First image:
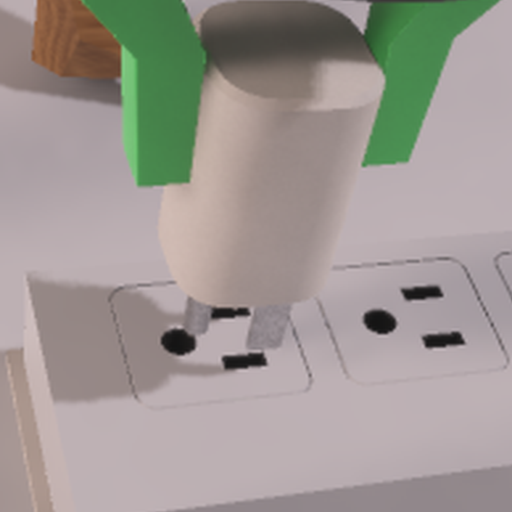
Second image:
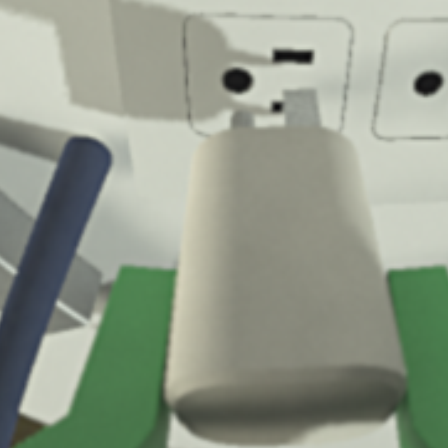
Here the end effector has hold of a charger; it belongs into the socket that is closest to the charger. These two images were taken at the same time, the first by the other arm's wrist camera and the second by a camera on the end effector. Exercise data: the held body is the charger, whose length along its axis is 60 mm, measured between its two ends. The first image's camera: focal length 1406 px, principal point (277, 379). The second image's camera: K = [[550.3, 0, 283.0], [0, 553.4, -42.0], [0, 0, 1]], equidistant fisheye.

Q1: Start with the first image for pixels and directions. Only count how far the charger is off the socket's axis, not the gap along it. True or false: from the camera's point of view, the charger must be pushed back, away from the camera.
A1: True
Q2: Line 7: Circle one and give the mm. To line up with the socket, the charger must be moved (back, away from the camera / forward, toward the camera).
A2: Back, away from the camera, 2.7 mm
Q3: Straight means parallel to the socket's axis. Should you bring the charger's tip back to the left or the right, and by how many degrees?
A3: The right, 2°
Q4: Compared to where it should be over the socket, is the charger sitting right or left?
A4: right
